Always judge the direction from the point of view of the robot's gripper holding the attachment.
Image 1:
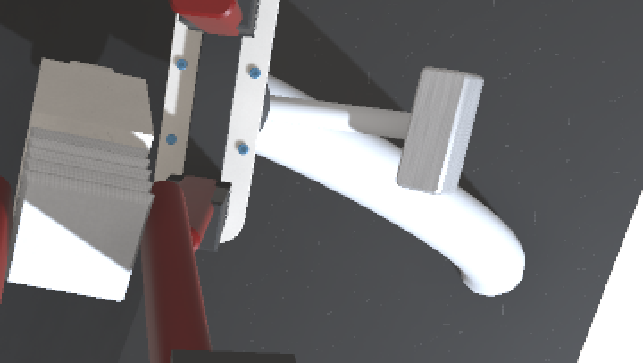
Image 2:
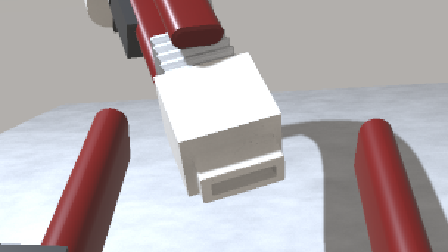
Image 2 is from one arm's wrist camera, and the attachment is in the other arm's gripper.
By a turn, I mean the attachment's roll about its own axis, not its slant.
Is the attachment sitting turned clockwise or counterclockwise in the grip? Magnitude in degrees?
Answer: 9.8° clockwise
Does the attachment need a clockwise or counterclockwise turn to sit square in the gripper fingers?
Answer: Counterclockwise
